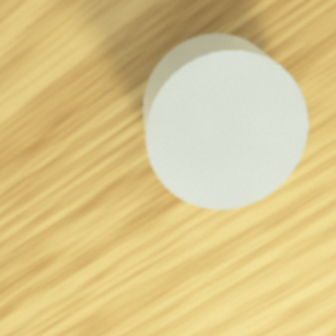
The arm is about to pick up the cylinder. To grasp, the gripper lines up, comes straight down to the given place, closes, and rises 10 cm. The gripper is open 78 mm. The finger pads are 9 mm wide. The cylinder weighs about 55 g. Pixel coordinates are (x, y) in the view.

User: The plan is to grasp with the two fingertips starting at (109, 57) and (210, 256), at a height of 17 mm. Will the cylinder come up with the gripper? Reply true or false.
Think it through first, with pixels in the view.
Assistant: Way in: clear.
The fingers overlap it by 16 mm from their tips.
They only catch its edge, so the first finger pushes it aside.
Answer: false
